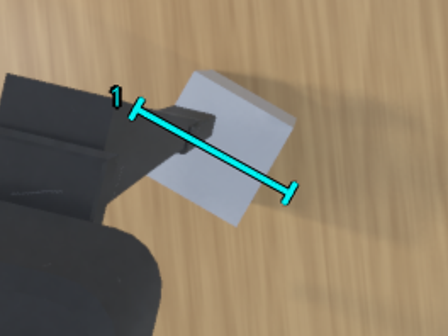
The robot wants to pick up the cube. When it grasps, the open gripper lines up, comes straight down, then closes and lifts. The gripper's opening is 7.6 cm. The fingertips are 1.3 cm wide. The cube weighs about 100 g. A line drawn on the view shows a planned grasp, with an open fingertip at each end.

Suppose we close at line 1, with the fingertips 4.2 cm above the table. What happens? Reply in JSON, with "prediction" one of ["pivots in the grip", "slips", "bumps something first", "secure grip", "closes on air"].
{"prediction": "secure grip"}
